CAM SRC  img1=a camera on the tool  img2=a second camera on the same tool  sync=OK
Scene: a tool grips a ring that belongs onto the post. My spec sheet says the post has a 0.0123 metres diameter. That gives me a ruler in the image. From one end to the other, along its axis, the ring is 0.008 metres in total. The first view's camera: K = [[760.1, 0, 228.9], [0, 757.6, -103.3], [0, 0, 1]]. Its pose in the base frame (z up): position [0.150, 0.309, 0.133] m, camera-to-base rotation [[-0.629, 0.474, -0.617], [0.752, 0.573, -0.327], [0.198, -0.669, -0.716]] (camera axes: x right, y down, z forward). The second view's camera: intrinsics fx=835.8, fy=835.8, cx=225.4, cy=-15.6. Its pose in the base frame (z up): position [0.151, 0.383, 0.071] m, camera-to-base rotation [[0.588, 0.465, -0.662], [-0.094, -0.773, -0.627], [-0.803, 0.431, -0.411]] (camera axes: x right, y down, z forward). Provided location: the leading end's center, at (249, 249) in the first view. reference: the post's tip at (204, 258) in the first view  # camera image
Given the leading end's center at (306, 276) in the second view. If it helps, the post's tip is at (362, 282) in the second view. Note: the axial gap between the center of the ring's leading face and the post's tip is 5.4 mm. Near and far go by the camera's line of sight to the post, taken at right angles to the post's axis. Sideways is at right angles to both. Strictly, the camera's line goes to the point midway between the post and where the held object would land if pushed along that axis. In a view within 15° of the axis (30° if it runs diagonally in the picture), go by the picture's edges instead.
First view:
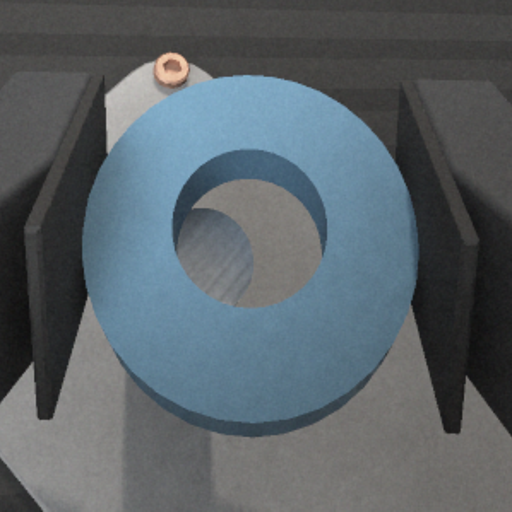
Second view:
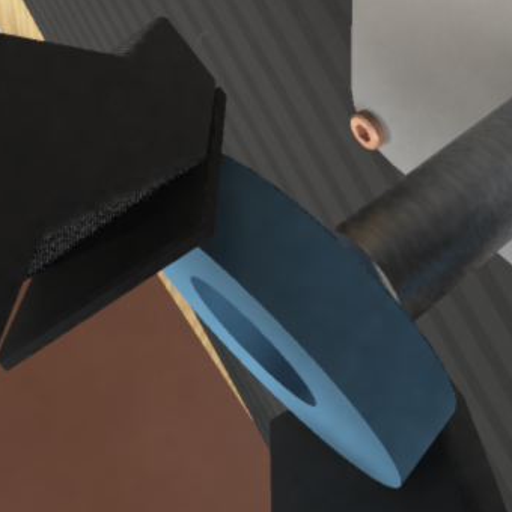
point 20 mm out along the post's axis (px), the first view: (238, 195)
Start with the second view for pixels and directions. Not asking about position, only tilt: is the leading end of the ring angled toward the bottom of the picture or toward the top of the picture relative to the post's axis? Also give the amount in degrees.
11° up
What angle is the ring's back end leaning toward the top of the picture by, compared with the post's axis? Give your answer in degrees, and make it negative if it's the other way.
-11
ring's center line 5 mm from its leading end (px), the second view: (274, 313)
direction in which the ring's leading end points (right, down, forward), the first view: [0.01, 0.68, 0.73]
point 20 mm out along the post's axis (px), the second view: (209, 401)
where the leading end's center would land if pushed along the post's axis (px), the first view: (239, 264)
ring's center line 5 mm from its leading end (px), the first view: (249, 234)
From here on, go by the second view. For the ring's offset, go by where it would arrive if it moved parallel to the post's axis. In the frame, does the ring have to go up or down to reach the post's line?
It has to go down in the frame.
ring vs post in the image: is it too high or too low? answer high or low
high
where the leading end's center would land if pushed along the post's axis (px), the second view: (345, 246)
